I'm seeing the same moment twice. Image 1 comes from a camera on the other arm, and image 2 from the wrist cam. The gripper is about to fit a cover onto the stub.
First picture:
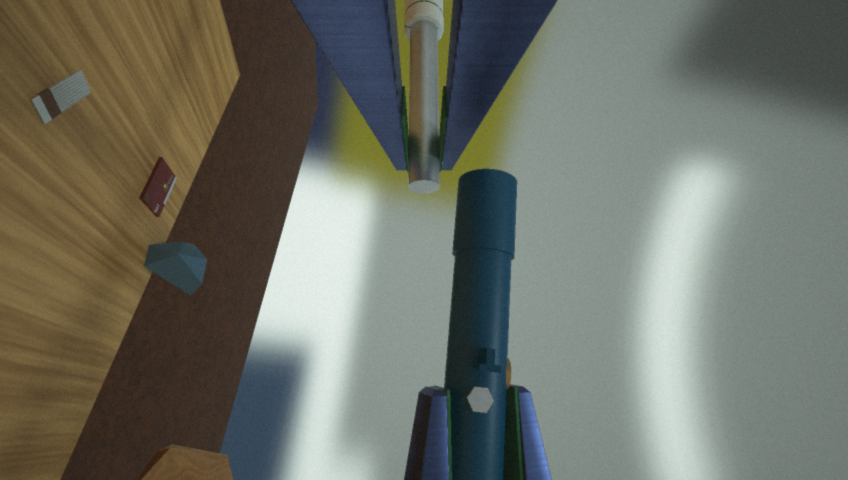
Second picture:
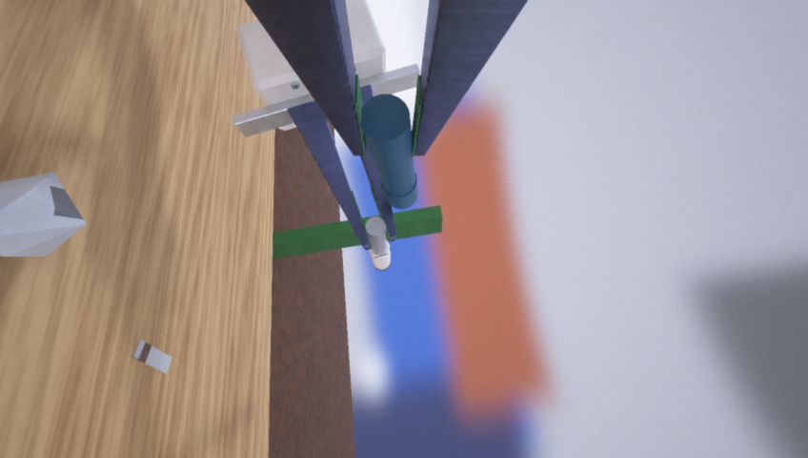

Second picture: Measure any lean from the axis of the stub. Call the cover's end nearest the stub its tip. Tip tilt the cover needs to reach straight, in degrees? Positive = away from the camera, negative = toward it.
-2.5°
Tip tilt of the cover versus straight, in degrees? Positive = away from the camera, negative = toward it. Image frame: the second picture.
+2.5°
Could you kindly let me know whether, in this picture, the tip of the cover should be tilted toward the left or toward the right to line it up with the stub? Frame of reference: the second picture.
The tip should be tilted toward the left.
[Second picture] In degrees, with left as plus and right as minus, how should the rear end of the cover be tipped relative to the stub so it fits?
-5.5°
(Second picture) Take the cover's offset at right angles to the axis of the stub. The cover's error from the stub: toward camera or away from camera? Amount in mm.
Away from camera, 16.9 mm.
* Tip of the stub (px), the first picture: (424, 187)
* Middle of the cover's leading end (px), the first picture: (487, 181)
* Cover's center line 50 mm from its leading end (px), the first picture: (477, 352)
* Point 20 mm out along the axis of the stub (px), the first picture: (424, 244)
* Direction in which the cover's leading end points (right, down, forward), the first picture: [0.10, -0.96, 0.27]
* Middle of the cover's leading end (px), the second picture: (401, 193)
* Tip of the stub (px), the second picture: (375, 225)
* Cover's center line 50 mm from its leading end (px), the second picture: (393, 158)
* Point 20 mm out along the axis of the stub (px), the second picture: (373, 215)
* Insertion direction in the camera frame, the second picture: [-0.04, 0.24, 0.97]
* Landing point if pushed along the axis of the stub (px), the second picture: (401, 195)
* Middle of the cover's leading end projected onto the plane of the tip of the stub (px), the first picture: (486, 171)
